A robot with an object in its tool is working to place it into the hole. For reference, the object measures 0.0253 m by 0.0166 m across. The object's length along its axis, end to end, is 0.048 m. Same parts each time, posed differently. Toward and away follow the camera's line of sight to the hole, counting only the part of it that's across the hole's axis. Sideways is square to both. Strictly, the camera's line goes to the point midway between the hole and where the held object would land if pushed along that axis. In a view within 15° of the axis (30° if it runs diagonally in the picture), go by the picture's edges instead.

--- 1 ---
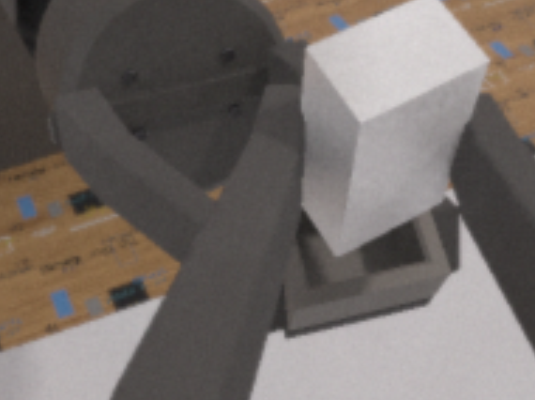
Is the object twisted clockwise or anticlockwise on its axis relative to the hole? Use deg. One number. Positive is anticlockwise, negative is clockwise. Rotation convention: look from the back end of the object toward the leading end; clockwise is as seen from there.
15.0
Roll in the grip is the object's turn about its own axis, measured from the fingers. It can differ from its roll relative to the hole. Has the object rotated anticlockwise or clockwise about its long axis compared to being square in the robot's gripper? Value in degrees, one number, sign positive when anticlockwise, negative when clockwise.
31.3
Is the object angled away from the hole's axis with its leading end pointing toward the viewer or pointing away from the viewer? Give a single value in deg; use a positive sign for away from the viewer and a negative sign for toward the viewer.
-3.2
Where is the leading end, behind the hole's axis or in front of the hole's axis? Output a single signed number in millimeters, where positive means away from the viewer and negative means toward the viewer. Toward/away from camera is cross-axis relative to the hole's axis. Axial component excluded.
3.0

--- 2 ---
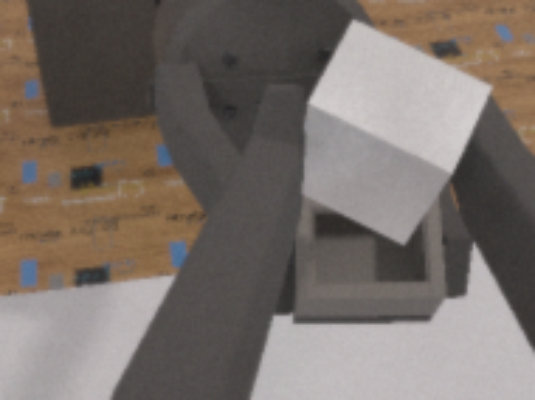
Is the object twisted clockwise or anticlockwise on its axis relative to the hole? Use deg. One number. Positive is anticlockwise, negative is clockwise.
-27.7
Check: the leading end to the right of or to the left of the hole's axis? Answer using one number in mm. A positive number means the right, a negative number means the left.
-5.0
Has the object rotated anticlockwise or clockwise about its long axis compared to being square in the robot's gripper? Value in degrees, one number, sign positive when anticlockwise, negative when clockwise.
-25.4
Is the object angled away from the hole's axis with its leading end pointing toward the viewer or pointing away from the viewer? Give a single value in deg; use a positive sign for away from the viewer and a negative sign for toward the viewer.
5.5
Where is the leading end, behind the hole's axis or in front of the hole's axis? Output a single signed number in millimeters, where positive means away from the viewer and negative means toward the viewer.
1.5

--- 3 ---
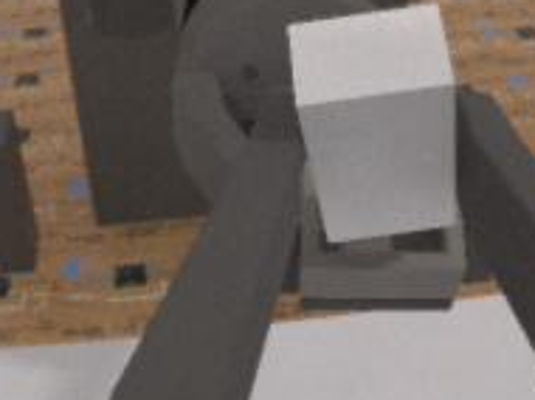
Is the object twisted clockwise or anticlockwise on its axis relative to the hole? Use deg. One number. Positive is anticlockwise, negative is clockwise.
5.5
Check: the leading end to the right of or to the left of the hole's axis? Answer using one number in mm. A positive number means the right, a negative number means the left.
0.3
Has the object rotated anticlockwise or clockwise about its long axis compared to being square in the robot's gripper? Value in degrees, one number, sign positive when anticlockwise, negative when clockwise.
5.5
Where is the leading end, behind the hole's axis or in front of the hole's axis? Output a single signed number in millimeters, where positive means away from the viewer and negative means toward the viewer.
-2.0

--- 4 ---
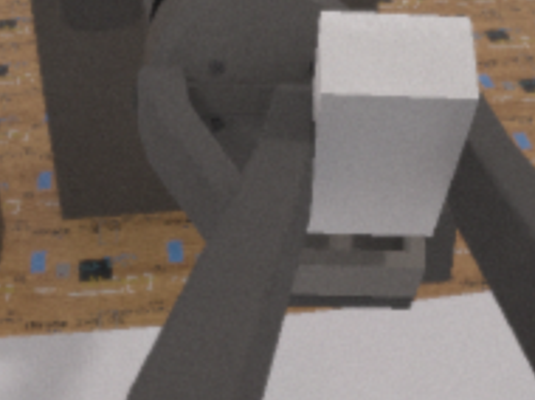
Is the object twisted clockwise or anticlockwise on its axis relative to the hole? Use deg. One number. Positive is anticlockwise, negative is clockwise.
0.0
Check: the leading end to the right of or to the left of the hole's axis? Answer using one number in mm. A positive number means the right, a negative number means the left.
4.6
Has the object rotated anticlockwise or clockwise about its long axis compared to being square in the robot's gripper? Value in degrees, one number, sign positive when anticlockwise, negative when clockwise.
0.0
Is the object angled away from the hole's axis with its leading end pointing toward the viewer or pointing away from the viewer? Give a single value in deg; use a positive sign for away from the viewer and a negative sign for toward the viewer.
0.0
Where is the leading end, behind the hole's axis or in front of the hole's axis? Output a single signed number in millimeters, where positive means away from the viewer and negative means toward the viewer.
-1.7

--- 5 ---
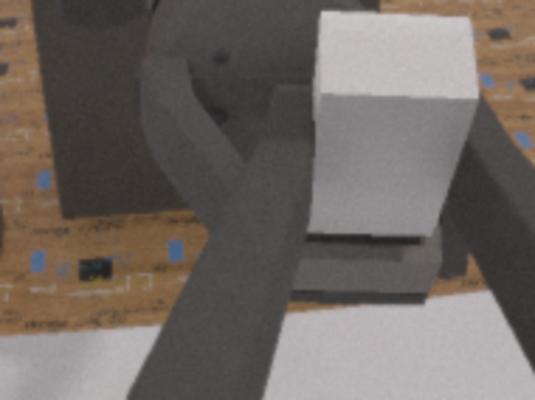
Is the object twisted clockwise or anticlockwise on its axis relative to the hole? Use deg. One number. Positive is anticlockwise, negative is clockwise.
0.0
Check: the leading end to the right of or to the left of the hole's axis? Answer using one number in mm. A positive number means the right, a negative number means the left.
2.3
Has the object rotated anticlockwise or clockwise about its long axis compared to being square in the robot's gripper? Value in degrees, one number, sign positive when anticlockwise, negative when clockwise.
0.0
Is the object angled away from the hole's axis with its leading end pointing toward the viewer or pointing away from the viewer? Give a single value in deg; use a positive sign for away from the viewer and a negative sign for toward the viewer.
0.0
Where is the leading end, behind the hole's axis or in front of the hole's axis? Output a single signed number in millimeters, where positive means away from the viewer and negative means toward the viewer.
0.6

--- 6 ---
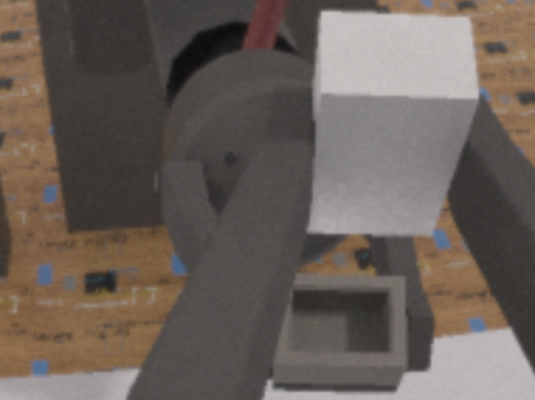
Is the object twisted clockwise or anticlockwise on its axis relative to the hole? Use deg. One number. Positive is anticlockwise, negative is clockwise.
0.0
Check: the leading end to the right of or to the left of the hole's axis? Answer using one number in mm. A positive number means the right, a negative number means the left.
0.0
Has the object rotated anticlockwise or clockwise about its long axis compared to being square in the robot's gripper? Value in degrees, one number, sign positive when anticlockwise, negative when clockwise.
0.0
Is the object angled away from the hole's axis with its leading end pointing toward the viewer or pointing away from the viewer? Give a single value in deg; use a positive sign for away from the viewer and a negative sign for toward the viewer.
0.0
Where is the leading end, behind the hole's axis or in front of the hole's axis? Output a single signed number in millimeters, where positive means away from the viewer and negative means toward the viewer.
0.0

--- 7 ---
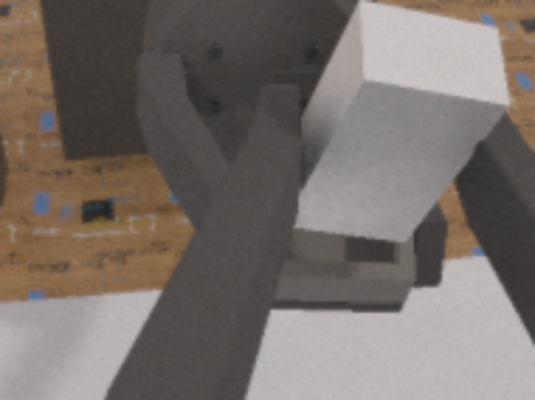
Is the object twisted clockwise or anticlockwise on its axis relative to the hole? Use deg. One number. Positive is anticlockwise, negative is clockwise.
0.0
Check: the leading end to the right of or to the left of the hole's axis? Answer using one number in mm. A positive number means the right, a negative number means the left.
0.6
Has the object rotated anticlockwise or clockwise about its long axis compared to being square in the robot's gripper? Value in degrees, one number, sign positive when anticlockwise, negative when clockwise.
0.7
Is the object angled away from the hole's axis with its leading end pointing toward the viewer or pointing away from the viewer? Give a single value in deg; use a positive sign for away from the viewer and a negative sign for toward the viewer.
-8.5
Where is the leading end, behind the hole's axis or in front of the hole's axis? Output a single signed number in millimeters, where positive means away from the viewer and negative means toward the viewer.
-2.5

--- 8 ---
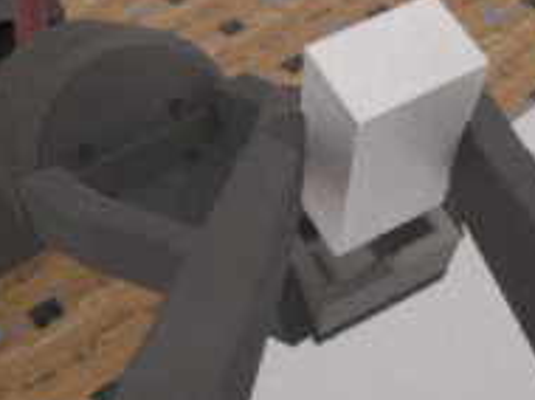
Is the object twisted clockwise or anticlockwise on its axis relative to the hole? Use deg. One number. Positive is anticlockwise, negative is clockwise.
0.0
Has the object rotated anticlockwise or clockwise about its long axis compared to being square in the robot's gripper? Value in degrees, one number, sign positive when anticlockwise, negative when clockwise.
30.5
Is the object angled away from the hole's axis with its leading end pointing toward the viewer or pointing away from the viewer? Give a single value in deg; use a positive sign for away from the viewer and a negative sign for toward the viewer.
0.2
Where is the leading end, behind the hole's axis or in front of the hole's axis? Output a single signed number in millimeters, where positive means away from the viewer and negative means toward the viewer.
-0.1
